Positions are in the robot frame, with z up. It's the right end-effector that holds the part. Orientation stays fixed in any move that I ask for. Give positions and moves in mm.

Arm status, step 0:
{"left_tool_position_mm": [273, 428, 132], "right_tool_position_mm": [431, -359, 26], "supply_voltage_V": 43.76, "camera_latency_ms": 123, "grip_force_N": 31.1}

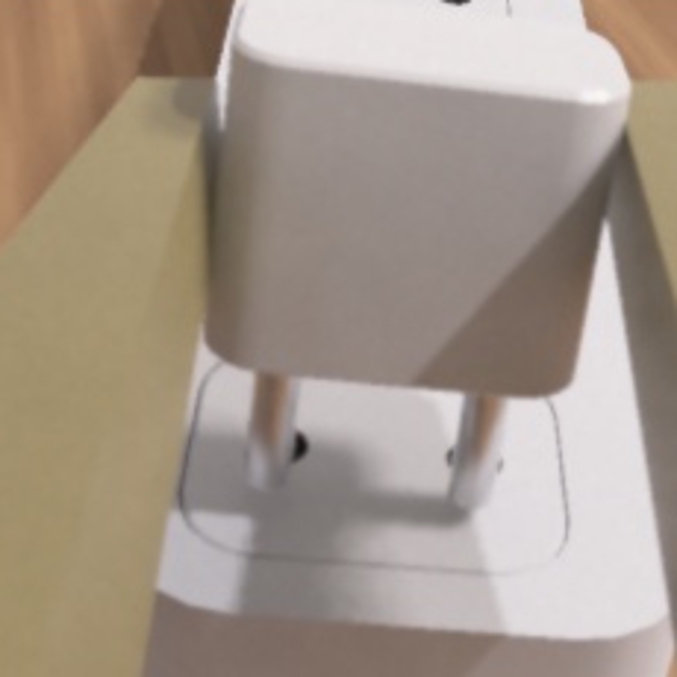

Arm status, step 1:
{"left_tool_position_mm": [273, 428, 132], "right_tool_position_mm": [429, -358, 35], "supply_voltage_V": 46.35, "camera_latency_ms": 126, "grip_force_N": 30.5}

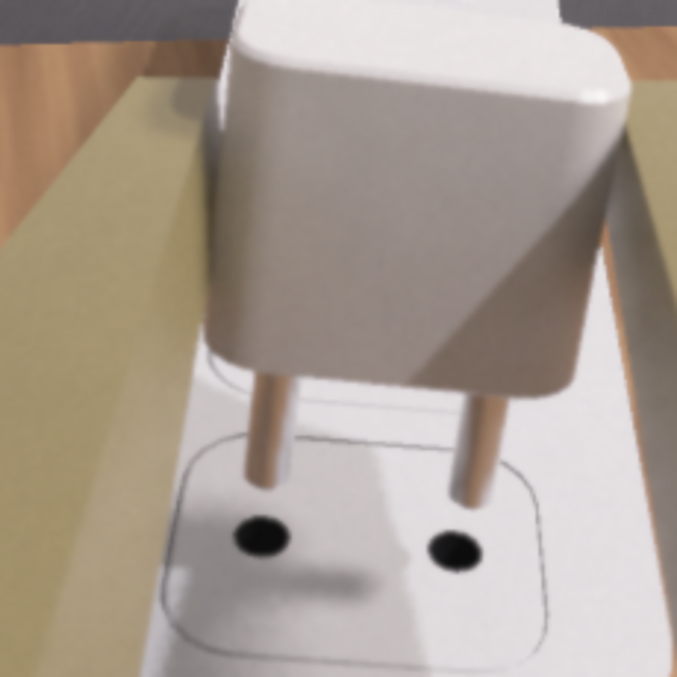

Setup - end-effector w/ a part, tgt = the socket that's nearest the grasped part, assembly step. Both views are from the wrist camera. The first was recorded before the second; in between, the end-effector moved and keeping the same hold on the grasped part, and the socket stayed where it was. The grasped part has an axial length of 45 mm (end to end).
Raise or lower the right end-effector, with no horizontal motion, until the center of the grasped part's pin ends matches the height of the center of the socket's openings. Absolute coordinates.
[429, -358, 24]
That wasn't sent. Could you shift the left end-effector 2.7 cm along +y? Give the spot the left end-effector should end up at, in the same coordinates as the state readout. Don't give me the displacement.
[273, 455, 132]
